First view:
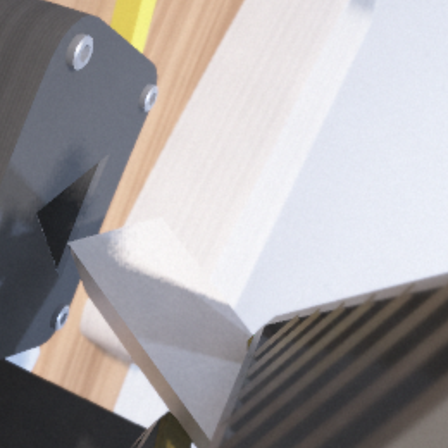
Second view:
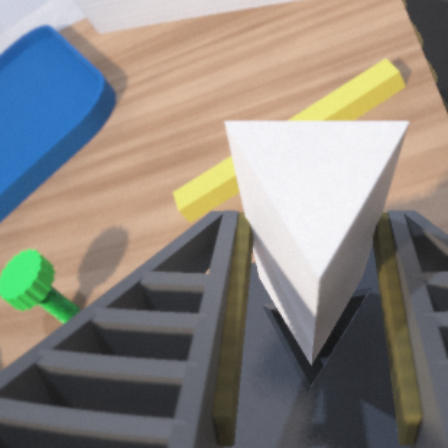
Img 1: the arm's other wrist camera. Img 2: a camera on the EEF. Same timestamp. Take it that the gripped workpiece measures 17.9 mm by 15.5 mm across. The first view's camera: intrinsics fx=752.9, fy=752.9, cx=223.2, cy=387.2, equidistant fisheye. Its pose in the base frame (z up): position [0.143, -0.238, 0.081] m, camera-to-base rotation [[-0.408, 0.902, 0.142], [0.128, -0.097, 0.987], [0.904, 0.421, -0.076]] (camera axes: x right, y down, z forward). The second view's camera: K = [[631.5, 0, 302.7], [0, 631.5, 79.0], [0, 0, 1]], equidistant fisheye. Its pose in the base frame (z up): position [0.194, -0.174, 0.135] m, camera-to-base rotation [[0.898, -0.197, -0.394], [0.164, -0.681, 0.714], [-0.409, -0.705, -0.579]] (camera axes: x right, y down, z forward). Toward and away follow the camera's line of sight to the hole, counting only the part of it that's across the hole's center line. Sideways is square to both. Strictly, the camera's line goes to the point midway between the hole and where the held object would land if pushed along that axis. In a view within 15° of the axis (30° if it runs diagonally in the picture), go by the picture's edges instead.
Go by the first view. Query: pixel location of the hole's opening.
[70, 215]

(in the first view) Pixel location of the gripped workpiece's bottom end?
[105, 251]

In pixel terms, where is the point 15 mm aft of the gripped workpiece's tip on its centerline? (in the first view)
[159, 325]

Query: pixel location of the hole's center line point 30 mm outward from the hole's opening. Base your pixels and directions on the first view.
[245, 292]

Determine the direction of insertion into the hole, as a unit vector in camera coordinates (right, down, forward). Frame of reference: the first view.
[-0.90, -0.42, 0.08]

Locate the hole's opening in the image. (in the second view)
[312, 327]

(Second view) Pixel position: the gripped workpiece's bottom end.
[311, 306]

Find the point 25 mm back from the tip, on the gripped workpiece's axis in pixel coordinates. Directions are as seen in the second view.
[313, 264]

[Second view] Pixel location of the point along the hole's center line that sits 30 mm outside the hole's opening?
[232, 239]

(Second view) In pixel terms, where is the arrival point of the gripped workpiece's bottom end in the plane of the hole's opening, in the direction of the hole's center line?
[328, 325]

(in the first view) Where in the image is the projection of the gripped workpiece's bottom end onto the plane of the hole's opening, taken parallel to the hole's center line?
[63, 233]

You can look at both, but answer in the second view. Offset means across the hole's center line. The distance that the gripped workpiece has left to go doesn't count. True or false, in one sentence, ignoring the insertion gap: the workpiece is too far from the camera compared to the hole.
False, it is not too far from the camera.

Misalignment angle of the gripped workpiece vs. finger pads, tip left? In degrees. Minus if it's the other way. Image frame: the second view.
0

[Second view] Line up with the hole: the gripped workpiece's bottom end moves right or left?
Left

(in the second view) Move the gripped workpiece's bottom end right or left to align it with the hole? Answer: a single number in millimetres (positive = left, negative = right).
2.2

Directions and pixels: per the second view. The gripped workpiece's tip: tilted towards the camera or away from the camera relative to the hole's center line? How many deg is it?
28° away

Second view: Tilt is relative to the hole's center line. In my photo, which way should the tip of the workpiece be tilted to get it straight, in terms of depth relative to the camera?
Toward the camera

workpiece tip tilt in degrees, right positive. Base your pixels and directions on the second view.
-9

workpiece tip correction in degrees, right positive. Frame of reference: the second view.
9
